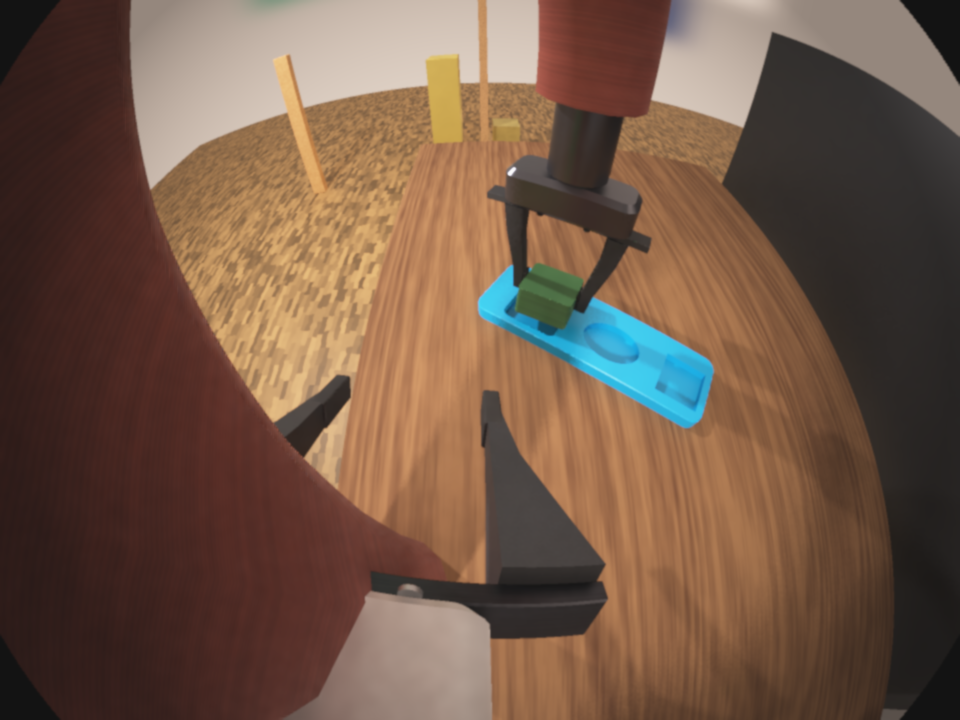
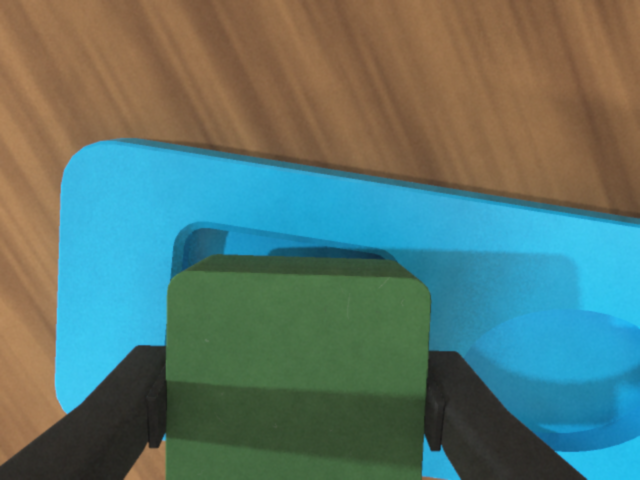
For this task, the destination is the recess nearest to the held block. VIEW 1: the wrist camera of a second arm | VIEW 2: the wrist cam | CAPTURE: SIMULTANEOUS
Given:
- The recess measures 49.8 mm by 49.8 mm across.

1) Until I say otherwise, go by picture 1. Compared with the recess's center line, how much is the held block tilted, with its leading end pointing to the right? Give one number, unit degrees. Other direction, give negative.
-2

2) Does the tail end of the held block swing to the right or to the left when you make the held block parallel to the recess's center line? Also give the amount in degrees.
2° left

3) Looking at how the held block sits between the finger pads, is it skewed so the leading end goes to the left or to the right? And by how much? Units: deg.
1° right

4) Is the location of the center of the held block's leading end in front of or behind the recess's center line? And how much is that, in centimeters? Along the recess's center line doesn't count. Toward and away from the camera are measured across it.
0.27 cm in front

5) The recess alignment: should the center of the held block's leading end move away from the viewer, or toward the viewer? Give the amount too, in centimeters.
0.27 cm away

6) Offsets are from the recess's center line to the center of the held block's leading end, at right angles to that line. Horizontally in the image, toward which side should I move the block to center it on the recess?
The left.

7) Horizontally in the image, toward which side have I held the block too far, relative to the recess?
The right.

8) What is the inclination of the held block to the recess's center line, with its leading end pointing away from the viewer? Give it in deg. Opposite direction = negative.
-9

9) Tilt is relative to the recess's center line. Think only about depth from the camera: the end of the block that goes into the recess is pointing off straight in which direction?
Toward the camera

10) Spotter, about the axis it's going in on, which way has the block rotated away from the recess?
Counterclockwise

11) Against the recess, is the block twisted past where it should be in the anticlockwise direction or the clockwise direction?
anticlockwise
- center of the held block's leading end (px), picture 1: (547, 305)
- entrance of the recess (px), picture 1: (540, 306)
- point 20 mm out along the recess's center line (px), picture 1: (543, 291)
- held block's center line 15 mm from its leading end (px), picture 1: (550, 293)
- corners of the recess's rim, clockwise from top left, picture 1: (530, 280), (575, 301), (552, 336), (504, 311)
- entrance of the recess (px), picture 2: (276, 340)
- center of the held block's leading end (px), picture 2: (300, 357)
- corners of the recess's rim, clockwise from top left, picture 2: (183, 226), (397, 259), (359, 442), (166, 415)
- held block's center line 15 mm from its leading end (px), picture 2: (298, 380)
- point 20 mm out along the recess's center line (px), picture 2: (268, 384)
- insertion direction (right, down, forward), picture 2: [0.00, -0.25, 0.97]
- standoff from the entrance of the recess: 0.55 cm
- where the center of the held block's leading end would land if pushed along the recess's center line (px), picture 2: (301, 346)
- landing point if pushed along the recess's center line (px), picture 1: (546, 309)
